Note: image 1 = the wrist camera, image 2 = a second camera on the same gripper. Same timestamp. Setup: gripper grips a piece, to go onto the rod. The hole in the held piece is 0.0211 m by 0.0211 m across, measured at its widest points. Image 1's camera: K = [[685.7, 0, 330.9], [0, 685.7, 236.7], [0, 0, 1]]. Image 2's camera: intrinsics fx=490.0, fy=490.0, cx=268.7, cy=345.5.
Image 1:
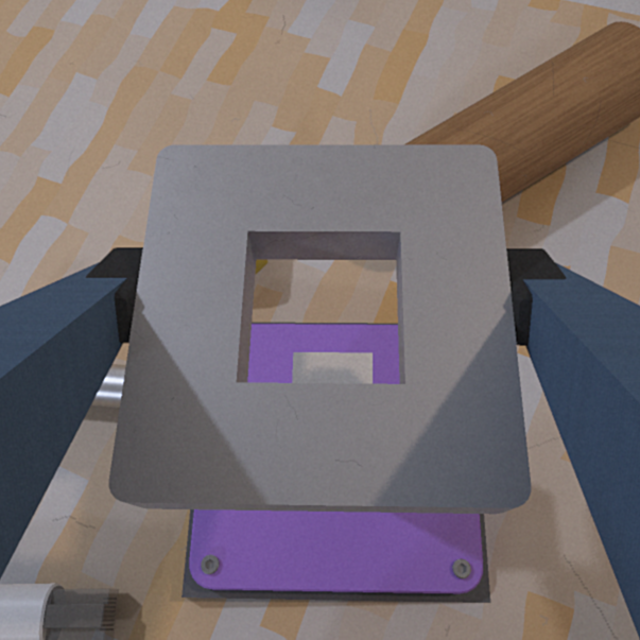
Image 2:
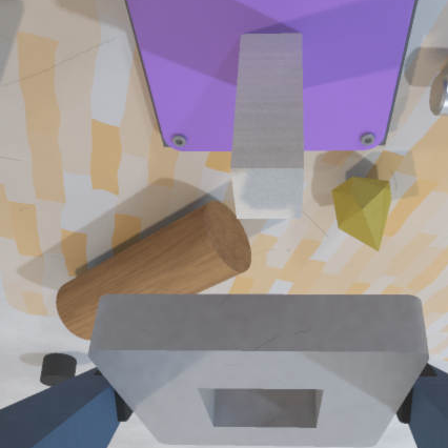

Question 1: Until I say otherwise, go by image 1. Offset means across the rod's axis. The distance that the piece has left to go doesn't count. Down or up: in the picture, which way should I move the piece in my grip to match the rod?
up

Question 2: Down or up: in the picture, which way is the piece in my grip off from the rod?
down
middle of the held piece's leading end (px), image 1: (324, 326)
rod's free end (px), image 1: (332, 392)
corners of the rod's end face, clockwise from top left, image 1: (293, 352), (372, 352), (373, 433), (290, 433)
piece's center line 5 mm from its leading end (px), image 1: (323, 315)
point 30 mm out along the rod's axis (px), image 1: (328, 349)
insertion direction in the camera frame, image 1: [0.02, 0.44, 0.90]
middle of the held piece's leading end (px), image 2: (264, 362)
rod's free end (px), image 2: (268, 195)
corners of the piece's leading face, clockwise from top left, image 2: (94, 292), (424, 293), (371, 407), (165, 405)
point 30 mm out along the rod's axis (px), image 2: (265, 302)
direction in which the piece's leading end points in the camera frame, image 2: [0.02, -0.89, 0.45]
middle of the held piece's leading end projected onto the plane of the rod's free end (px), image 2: (268, 192)
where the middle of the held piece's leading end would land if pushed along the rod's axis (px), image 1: (331, 396)
